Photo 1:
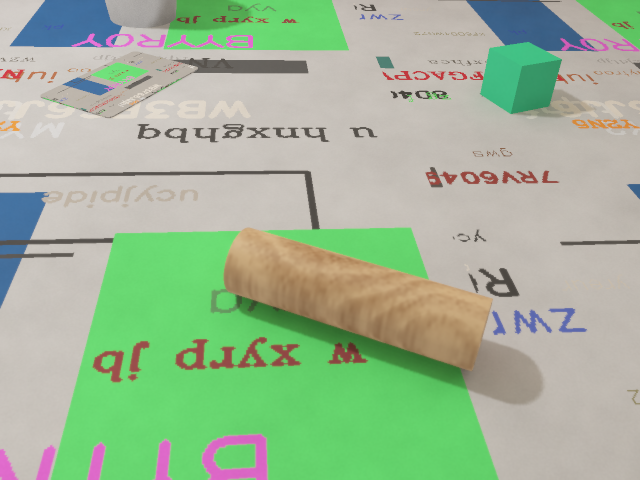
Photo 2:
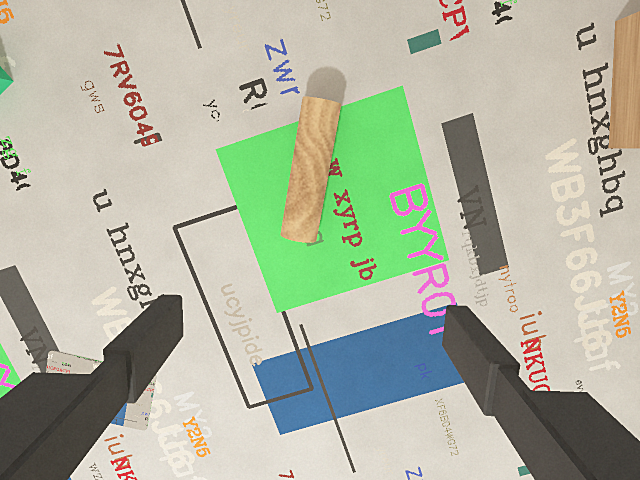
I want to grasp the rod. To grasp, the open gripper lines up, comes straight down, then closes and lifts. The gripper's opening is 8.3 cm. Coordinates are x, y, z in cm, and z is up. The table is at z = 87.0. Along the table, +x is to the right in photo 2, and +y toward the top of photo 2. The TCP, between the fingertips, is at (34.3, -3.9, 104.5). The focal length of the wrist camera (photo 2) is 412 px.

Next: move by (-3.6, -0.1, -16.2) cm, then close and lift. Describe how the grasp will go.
It's held firmly, and lifts cleanly.

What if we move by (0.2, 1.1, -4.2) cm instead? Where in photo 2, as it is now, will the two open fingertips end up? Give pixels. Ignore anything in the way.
(219, 249) and (420, 256)

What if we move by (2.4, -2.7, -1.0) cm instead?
(266, 375) and (498, 384)
